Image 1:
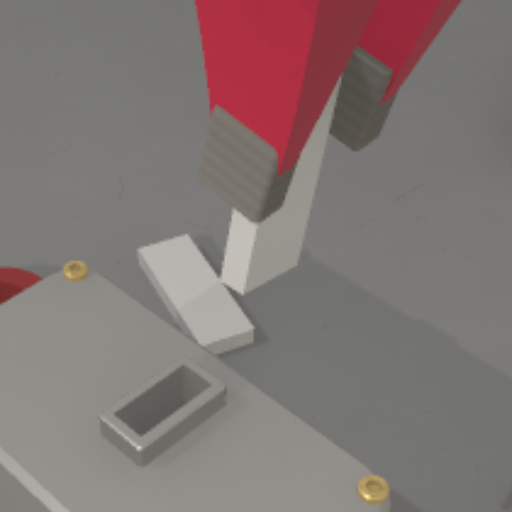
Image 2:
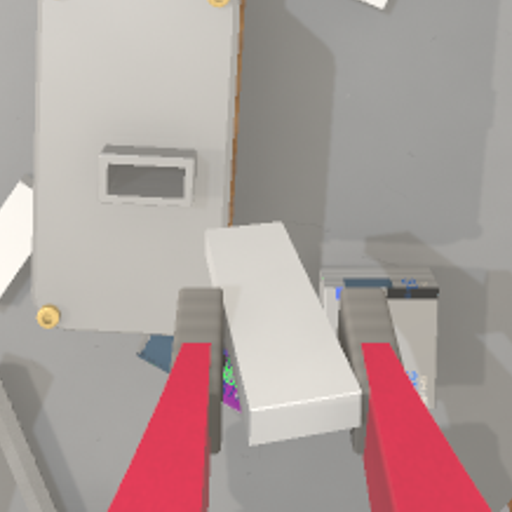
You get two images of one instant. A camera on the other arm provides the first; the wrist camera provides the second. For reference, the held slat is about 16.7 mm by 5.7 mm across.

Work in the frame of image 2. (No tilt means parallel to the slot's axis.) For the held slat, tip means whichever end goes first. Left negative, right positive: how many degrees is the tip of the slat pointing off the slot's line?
-11°
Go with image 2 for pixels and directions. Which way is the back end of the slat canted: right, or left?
It's canted right.
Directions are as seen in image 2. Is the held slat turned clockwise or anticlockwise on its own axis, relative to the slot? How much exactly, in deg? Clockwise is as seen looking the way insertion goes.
Anticlockwise, 3°
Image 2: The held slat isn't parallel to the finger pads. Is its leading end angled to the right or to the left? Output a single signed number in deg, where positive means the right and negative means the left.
-11
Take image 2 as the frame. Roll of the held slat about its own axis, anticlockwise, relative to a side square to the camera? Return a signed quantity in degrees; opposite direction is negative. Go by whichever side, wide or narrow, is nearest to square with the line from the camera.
-18
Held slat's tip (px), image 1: (259, 273)
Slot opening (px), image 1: (163, 399)
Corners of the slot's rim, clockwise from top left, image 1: (113, 413), (184, 364), (212, 384), (141, 436)
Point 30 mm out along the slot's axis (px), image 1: (158, 285)
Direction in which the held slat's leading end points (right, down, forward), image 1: [-0.11, 0.79, 0.61]
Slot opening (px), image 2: (145, 181)
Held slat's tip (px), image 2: (243, 237)
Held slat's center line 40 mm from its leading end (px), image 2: (294, 384)
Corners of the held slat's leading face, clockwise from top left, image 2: (205, 229), (281, 221), (281, 245), (205, 254)
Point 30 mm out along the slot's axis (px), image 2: (122, 252)
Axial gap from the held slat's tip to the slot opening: 19.0 mm
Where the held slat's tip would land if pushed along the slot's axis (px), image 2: (243, 194)
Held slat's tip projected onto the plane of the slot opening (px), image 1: (255, 343)
